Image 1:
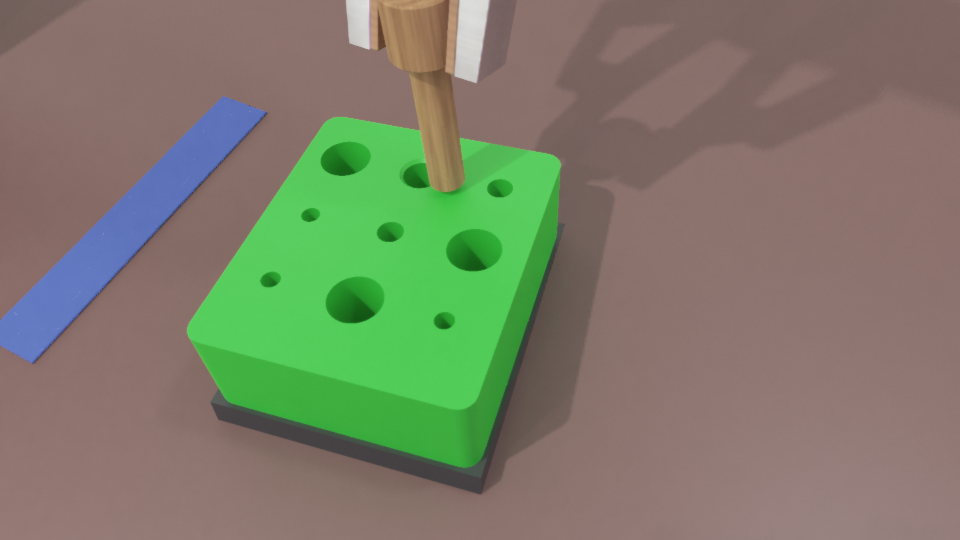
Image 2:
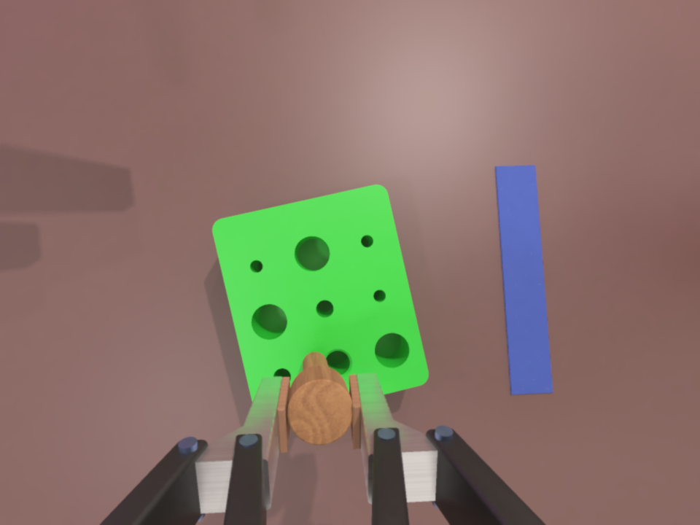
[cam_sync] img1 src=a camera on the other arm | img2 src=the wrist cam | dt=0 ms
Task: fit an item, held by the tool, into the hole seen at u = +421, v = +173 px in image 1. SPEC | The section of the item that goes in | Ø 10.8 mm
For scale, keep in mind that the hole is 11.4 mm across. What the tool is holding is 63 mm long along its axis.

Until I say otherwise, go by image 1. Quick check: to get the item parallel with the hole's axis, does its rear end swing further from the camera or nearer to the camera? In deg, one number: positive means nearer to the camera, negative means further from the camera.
2
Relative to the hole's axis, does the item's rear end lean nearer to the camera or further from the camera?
Further
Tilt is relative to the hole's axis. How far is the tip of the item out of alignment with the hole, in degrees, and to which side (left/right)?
2 degrees, right
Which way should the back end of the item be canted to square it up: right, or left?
It should be canted right.
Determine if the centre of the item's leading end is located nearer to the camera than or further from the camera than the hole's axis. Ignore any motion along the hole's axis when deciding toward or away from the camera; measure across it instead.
Nearer
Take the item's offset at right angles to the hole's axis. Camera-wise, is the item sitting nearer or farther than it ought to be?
nearer
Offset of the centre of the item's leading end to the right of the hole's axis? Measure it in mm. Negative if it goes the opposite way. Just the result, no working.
7.7
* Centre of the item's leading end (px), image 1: x=447, y=179
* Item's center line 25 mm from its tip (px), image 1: x=436, y=112
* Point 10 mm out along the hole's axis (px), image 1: x=417, y=148
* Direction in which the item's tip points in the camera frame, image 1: [0.08, 0.66, 0.75]
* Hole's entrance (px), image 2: x=337, y=363
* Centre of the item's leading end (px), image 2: x=314, y=363
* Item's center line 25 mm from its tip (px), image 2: x=316, y=379
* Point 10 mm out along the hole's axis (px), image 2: x=338, y=369
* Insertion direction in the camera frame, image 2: [-0.06, 0.00, 1.00]
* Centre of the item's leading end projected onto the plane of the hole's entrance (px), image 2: x=314, y=362
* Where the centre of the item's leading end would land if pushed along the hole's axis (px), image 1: x=447, y=185
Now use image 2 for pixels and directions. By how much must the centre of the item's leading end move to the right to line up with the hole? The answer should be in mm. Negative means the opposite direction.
10.2
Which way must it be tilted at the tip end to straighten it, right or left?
right
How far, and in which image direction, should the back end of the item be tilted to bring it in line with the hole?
3° to the left
